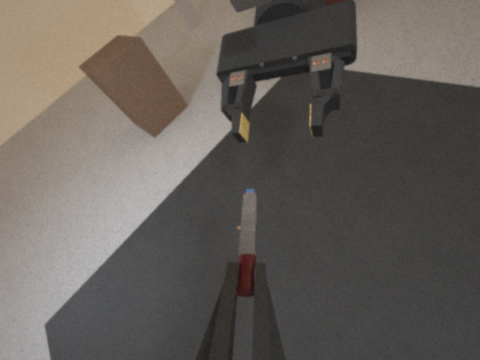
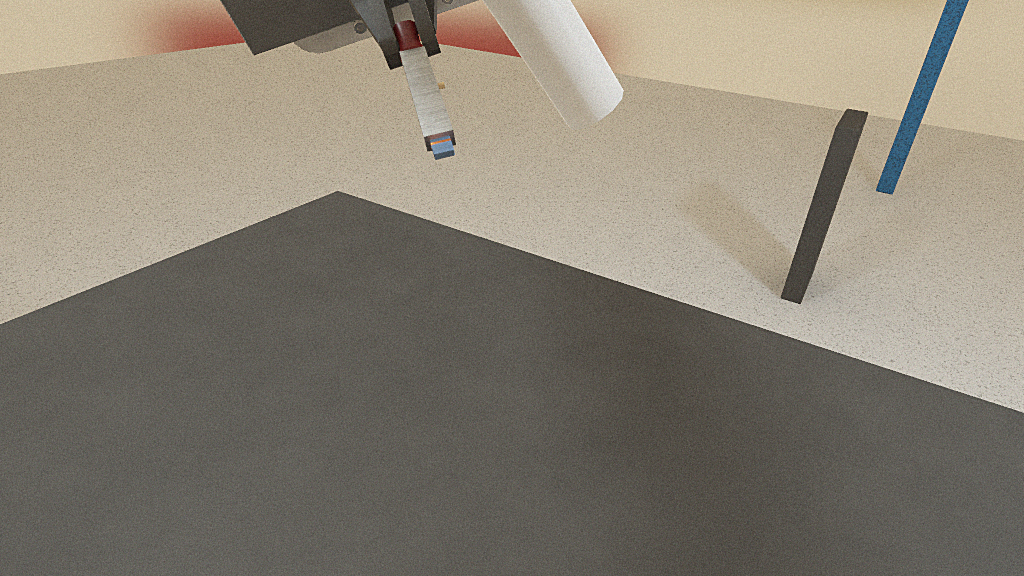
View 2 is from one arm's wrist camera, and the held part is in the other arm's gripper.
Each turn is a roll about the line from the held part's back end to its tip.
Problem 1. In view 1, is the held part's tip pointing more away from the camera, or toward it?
Away

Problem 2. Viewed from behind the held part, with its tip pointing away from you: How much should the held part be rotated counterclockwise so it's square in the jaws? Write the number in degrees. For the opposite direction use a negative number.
-7

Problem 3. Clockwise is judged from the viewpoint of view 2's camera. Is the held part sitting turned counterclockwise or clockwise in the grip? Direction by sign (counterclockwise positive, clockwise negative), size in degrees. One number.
-7
